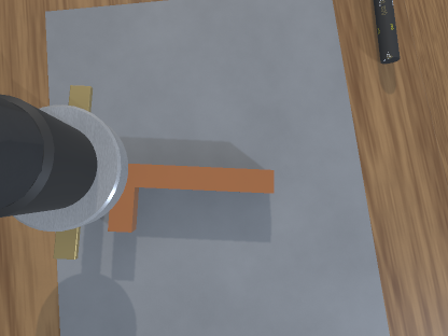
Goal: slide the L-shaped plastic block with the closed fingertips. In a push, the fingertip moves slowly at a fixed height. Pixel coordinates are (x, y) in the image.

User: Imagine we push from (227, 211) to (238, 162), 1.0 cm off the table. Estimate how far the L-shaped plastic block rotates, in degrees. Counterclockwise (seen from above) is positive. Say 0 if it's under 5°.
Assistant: 25
